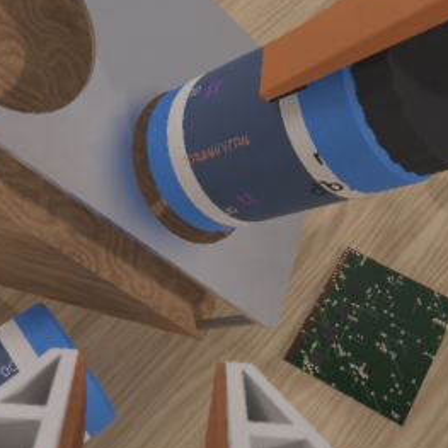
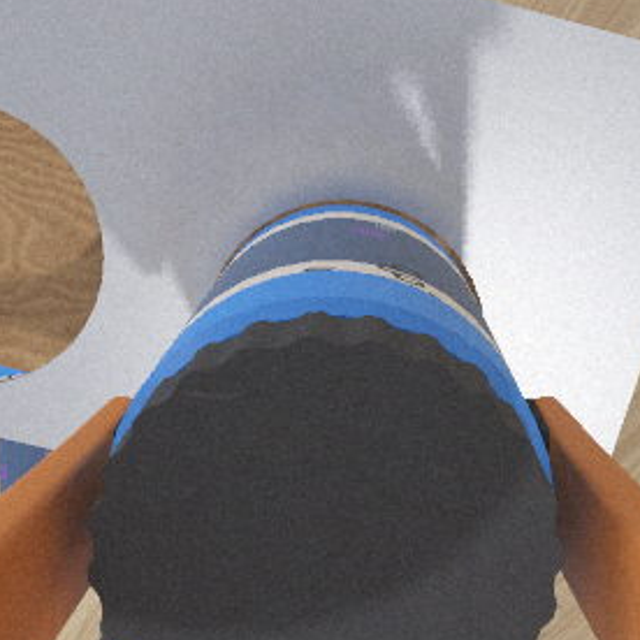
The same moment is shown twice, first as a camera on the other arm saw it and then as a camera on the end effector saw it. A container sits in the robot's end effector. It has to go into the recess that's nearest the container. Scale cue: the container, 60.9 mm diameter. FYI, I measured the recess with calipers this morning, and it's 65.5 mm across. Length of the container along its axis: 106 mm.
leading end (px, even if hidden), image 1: (202, 159)
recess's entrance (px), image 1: (195, 166)
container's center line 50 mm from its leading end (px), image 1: (296, 125)
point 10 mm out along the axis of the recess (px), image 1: (212, 160)
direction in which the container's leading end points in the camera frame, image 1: [-0.67, 0.17, 0.72]
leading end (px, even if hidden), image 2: (343, 337)
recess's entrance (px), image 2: (344, 341)
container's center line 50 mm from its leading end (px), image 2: (337, 411)
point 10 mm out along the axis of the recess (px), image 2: (343, 353)
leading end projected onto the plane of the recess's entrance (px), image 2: (343, 332)
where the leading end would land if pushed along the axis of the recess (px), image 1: (195, 161)
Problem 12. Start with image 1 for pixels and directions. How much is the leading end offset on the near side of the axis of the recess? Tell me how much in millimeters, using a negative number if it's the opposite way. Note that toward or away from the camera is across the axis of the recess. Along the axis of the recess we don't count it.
-1
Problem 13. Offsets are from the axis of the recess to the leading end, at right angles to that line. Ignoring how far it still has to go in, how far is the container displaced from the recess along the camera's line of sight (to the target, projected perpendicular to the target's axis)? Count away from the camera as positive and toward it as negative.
+1 mm
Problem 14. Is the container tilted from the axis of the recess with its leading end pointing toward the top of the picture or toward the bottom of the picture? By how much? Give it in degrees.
0°
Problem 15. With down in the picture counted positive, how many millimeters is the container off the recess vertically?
-2 mm
